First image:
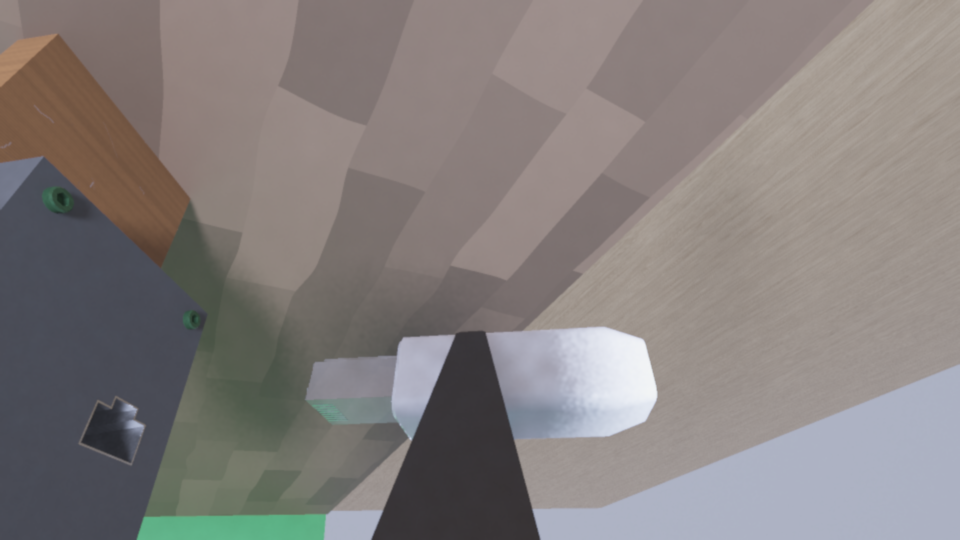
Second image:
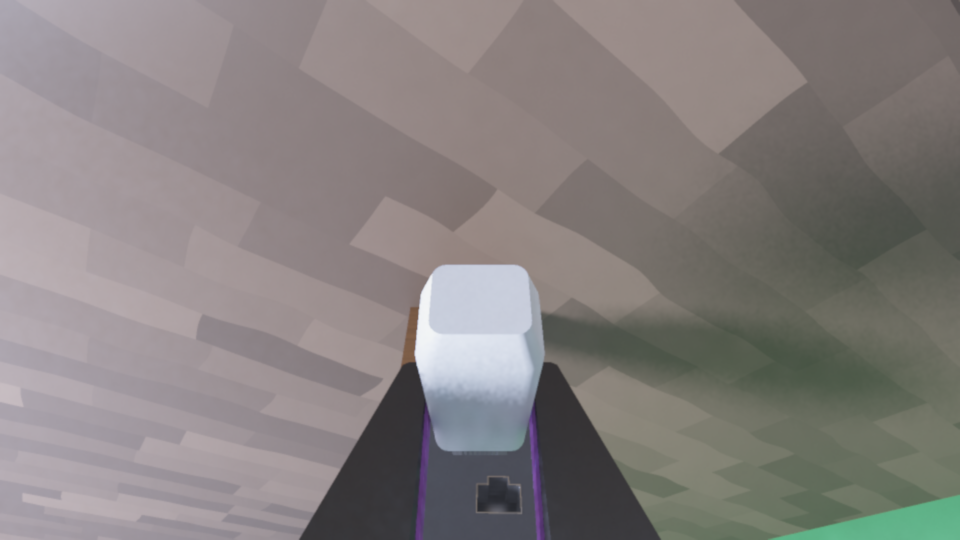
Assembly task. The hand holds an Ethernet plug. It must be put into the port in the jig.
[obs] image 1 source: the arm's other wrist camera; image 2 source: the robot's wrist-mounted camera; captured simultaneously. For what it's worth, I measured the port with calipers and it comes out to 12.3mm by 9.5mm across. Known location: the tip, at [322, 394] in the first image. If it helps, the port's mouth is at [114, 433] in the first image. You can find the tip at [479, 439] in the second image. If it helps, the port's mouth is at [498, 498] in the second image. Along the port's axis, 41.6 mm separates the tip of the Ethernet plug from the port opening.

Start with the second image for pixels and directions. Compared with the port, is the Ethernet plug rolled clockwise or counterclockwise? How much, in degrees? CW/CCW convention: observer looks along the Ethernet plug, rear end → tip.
Counterclockwise, 1°
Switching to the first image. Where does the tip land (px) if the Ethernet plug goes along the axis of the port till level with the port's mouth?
[86, 432]
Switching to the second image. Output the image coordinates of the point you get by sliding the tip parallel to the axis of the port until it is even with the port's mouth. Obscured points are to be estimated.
[478, 504]
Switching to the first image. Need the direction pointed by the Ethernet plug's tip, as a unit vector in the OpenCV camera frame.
[-0.99, 0.07, 0.08]
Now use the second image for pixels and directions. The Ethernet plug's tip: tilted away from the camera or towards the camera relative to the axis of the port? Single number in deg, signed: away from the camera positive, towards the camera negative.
7
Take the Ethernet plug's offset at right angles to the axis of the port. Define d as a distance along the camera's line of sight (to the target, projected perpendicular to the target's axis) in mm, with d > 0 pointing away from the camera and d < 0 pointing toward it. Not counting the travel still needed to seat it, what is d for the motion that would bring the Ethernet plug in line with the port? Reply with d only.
2
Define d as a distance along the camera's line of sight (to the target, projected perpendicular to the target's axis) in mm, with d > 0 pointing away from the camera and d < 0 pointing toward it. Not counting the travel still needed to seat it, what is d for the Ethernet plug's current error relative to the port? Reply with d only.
-2
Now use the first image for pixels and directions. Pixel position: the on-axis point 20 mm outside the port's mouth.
[220, 416]
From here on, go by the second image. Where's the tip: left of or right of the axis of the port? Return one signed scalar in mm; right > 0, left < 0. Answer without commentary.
-6
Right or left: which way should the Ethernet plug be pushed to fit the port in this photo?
It should be pushed to the right.
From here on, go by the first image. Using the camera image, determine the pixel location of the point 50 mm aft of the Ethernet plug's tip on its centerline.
[613, 381]
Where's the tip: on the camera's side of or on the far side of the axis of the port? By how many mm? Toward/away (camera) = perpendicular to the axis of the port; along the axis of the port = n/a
Camera's side, 6 mm
